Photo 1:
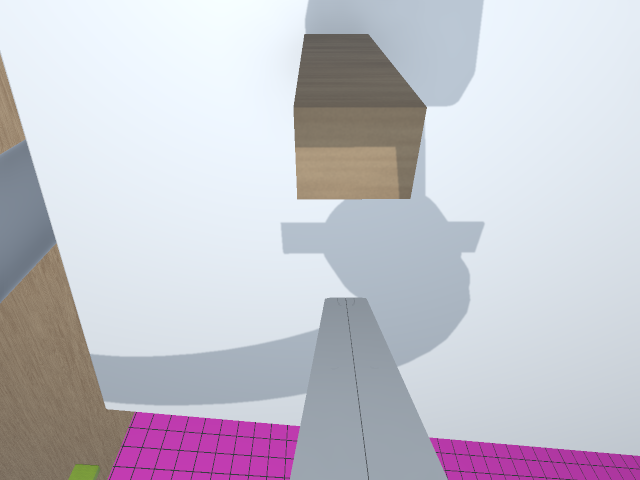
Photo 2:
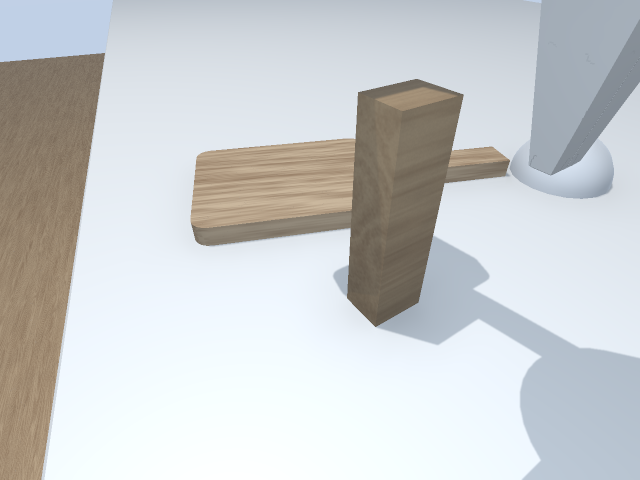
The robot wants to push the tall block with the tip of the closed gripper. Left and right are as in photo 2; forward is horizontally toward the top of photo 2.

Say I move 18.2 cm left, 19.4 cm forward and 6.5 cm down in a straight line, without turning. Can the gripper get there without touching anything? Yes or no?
No
